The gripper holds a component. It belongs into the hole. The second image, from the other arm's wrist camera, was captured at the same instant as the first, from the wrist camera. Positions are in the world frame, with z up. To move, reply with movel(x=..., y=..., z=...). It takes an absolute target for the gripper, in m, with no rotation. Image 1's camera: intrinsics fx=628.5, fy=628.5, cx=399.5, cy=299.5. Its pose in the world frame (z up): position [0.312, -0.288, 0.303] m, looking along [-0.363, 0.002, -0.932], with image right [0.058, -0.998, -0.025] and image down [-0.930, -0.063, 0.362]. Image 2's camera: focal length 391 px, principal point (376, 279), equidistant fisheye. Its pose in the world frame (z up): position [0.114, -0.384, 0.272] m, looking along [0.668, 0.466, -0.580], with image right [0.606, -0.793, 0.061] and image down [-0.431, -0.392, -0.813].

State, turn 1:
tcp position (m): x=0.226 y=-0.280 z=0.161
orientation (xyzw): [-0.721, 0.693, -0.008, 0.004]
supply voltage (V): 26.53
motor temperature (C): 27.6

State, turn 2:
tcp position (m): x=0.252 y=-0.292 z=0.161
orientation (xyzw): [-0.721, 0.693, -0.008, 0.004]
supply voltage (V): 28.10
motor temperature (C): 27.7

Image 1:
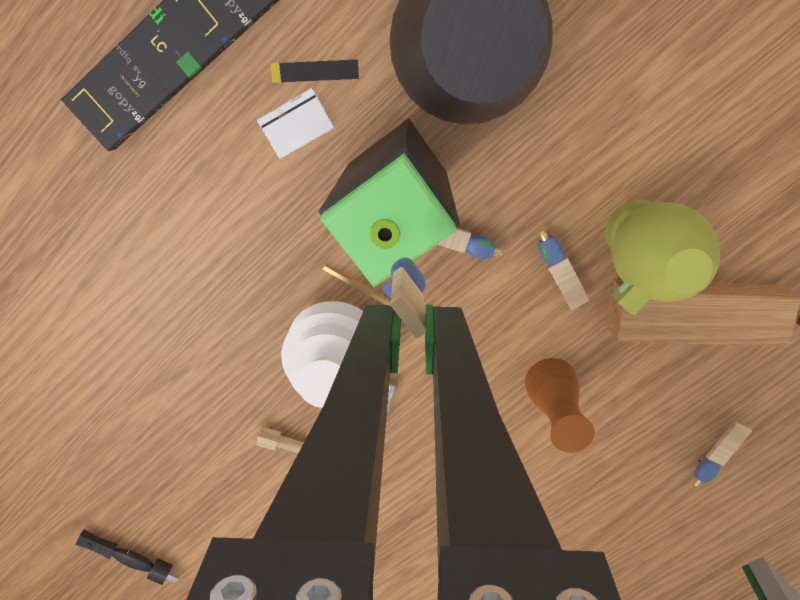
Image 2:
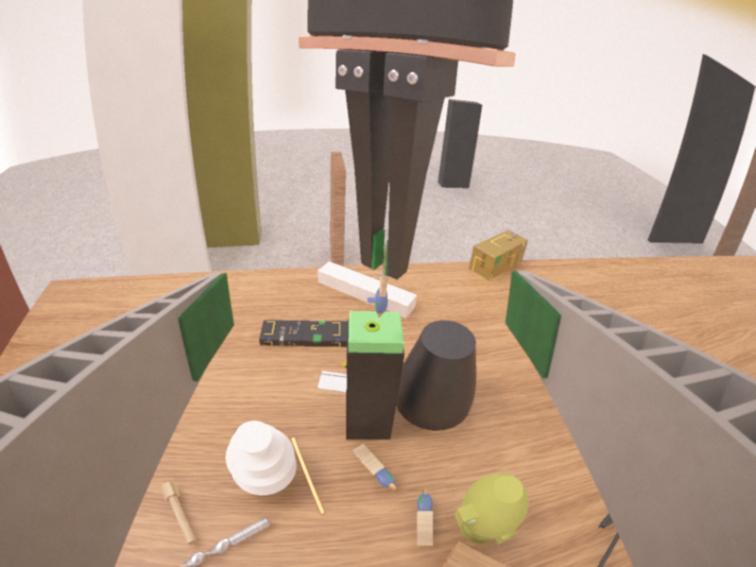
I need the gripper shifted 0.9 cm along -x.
movel(x=0.243, y=-0.292, z=0.161)

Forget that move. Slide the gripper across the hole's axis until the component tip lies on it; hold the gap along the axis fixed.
movel(x=0.257, y=-0.284, z=0.161)

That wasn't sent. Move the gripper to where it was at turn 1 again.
movel(x=0.226, y=-0.280, z=0.161)
